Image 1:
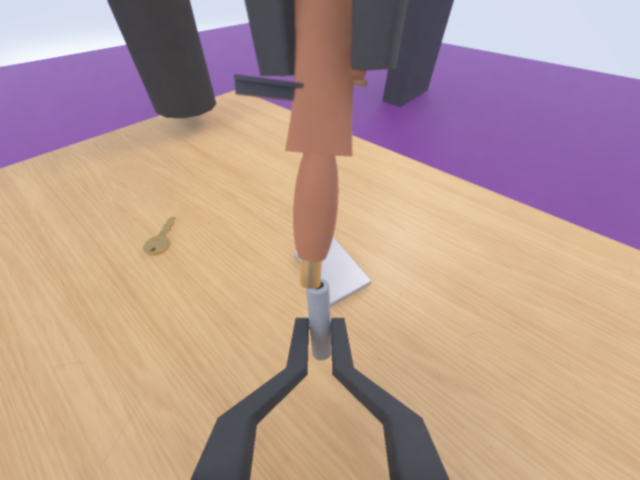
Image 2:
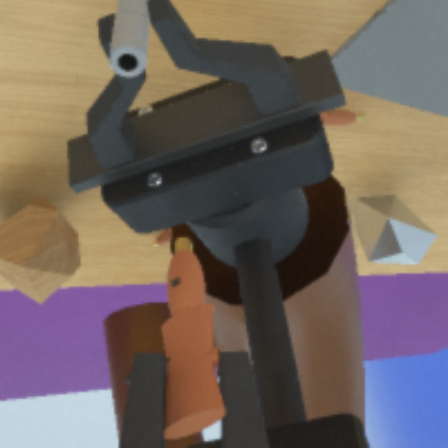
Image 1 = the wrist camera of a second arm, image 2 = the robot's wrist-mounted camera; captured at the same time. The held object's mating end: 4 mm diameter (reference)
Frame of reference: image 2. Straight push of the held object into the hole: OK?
Not yet. Swing the held object's rear end 15 degrees further from the camera, pivoting on its leading end. Move the held object 14.0 mm to the left and 29.4 mm nearer to the camera. Then guide it straight in.
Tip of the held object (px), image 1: [309, 284]
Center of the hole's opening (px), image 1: [317, 284]
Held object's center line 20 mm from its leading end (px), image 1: [317, 178]
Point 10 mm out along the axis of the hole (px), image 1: [315, 261]
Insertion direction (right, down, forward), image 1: [0.05, 0.86, 0.51]
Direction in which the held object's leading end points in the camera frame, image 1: [-0.08, 0.95, 0.29]
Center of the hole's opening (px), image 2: [127, 62]
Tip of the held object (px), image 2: [183, 243]
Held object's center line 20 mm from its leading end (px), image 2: [186, 303]
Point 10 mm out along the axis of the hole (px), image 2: [125, 89]
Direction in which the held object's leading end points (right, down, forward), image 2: [-0.03, -0.50, 0.87]
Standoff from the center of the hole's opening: 27.7 mm
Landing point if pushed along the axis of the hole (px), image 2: [182, 160]
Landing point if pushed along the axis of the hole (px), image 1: [317, 371]
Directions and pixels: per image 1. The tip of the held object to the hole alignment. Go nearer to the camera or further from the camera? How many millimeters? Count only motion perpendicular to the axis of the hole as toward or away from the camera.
32.5 mm further
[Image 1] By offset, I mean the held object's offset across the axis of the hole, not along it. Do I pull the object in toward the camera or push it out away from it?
Push it out away from the camera, 32.5 mm.
